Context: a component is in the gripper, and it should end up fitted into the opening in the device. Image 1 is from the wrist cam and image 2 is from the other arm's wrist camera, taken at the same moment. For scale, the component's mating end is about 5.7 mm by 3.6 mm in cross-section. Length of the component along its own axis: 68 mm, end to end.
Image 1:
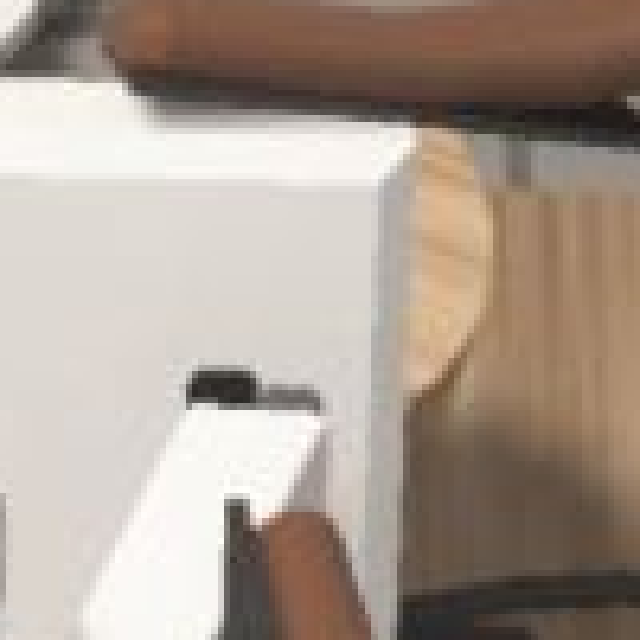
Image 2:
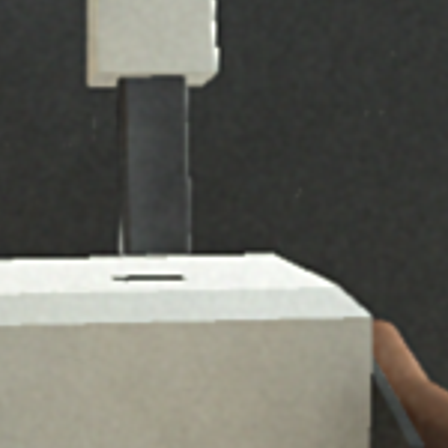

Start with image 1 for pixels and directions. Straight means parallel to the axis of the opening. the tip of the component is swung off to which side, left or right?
right
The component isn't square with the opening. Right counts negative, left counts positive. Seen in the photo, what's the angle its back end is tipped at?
8°
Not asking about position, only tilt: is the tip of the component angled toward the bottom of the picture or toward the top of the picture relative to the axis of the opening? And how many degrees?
0 deg
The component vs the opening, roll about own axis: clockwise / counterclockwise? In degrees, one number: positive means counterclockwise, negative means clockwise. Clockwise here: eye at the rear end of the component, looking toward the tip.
0
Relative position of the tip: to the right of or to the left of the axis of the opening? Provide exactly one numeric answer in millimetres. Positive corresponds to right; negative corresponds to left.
4.0
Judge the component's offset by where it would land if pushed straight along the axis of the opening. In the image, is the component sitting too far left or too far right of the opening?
Right
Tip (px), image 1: [291, 432]
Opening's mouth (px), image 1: [222, 421]
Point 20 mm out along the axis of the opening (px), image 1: [219, 515]
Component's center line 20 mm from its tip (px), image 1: [242, 526]
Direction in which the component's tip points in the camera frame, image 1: [0.20, -0.25, 0.95]
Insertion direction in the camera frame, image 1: [0.06, -0.26, 0.96]
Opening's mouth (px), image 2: [148, 278]
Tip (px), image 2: [155, 256]
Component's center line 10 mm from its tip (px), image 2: [152, 138]
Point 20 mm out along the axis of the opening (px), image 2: [147, 46]
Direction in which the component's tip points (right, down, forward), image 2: [0.02, 1.00, -0.05]
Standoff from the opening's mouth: 2.3 mm
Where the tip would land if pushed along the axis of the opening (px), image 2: [155, 283]
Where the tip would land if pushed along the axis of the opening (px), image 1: [290, 422]
